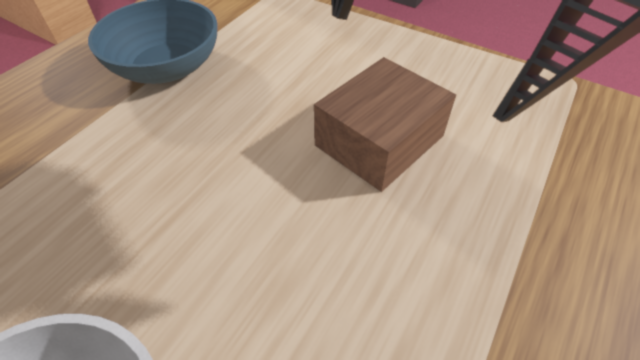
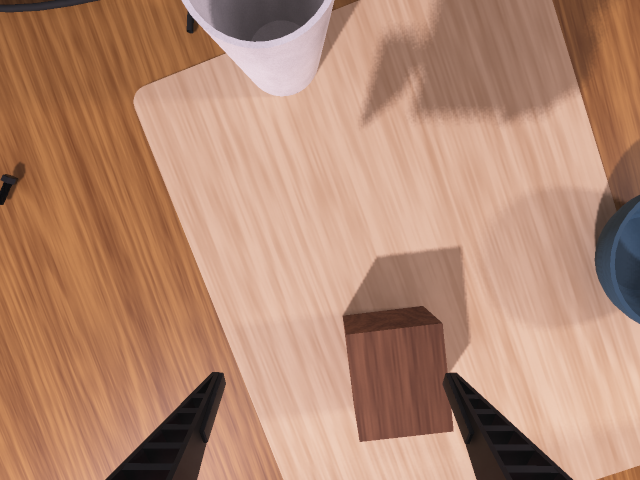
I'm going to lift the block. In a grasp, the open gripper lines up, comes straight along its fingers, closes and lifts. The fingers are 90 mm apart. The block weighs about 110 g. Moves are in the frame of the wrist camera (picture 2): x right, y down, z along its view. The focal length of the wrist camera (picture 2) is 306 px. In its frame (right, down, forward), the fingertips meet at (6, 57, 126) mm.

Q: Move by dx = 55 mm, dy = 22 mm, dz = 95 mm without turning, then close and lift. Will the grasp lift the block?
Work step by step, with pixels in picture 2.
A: Open fingertips: (340, 348) and (465, 348)
Their height above the table: 18 mm
Way in: clear.
The fingers overlap it by 25 mm from their tips.
Width at the pads: 63 mm
Once gripped, the pads press on it head-on.
Weight: about 110 g
Center of mass: (393, 368)
The pads can hold that.
Answer: Yes.

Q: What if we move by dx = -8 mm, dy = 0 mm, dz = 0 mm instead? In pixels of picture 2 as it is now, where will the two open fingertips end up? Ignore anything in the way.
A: (205, 377) and (423, 378)

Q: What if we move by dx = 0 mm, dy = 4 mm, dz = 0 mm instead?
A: (225, 387) and (443, 388)

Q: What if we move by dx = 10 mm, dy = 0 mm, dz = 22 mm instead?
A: (259, 357) and (446, 357)
